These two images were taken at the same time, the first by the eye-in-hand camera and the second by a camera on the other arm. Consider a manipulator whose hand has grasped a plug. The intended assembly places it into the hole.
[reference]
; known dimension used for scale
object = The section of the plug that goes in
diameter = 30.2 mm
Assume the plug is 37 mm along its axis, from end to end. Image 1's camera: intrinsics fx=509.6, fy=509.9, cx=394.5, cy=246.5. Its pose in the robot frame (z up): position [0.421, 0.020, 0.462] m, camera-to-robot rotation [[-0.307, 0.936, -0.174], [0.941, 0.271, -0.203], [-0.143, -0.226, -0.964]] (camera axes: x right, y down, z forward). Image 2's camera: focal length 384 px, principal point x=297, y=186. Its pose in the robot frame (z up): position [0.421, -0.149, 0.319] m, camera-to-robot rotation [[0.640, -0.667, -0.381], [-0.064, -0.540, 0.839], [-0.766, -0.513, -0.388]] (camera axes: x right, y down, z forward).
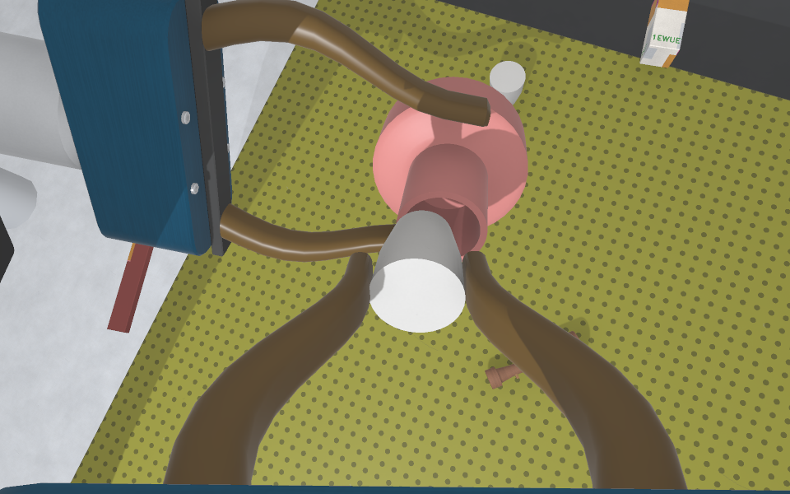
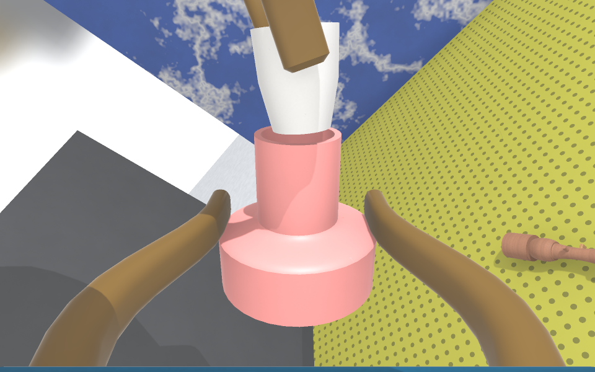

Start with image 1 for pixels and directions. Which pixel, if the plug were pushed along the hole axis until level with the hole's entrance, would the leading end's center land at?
x=423, y=229
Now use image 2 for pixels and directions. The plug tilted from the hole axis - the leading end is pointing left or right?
Right
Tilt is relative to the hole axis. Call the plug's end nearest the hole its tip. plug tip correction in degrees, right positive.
-4
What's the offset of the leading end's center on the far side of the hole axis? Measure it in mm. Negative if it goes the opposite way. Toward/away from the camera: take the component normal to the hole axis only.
-6.7
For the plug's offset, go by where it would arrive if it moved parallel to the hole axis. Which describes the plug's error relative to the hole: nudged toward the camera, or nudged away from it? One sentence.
It's nudged toward the camera.
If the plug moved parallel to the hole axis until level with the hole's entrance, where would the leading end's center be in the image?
x=301, y=137
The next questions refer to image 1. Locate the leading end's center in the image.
x=422, y=235
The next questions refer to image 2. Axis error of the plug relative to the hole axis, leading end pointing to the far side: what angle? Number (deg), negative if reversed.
-2
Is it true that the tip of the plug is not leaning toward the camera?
No
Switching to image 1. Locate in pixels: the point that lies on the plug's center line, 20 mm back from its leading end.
x=419, y=266
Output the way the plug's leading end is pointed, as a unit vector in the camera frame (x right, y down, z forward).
[0.10, -0.57, 0.81]
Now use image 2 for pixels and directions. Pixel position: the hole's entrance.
x=297, y=133
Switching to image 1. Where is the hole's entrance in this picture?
x=441, y=230
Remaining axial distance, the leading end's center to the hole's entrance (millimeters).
3.8 mm
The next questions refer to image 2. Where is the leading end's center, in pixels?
x=301, y=128
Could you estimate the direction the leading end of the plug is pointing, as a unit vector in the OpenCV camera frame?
[0.07, 0.94, 0.34]
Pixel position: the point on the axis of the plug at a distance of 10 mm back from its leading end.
x=299, y=102
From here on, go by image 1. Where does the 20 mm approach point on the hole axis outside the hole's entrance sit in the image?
x=436, y=263
